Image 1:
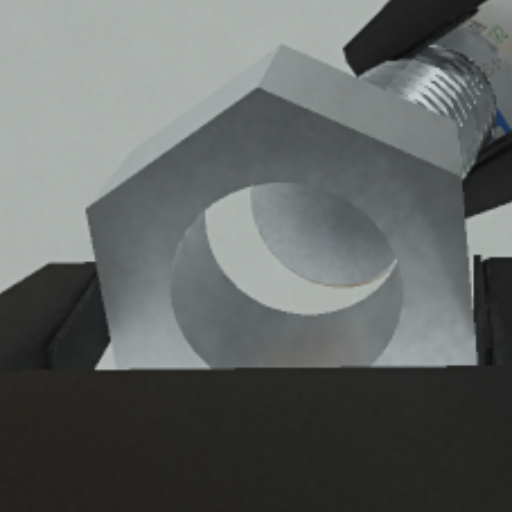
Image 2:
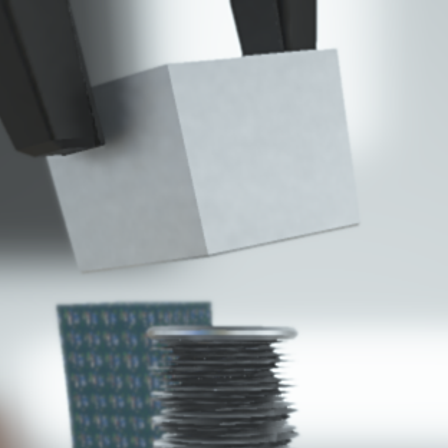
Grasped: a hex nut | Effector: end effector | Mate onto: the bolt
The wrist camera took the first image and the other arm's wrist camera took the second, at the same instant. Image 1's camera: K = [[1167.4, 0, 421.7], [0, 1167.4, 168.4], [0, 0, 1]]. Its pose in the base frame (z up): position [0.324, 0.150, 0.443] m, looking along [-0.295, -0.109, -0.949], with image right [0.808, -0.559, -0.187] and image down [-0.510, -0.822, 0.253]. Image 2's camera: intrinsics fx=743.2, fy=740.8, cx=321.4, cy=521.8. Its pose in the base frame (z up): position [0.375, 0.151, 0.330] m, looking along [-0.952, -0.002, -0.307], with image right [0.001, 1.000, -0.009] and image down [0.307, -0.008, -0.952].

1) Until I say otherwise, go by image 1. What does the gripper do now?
Swing the hex nut's back end 14.3 deg left, pivoting on its leading end. Shift the hex nut 0.08 cm left and 0.17 cm down in the image. Then guide it straight on.

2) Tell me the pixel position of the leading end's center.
[305, 222]

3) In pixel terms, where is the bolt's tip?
[330, 207]

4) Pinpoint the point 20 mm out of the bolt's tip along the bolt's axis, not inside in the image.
[261, 275]

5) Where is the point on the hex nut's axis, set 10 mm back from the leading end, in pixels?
[295, 261]

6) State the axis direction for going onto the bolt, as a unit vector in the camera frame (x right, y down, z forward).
[0.25, -0.28, 0.93]

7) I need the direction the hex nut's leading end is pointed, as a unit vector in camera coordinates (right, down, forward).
[0.00, -0.31, 0.95]

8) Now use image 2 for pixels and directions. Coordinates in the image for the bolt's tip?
[223, 327]

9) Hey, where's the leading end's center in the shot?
[227, 244]

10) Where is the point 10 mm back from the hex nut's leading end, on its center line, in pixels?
[209, 155]

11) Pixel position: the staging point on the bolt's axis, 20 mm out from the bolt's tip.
[218, 158]

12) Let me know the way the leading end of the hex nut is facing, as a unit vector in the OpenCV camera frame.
[0.16, 0.90, 0.41]

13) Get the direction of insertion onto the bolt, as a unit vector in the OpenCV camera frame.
[0.00, 0.97, 0.24]

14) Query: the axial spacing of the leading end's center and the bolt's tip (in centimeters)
0.99 cm

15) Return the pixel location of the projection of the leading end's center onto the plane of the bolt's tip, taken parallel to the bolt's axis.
[229, 326]

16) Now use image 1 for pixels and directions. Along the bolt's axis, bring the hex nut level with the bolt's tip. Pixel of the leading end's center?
[337, 193]
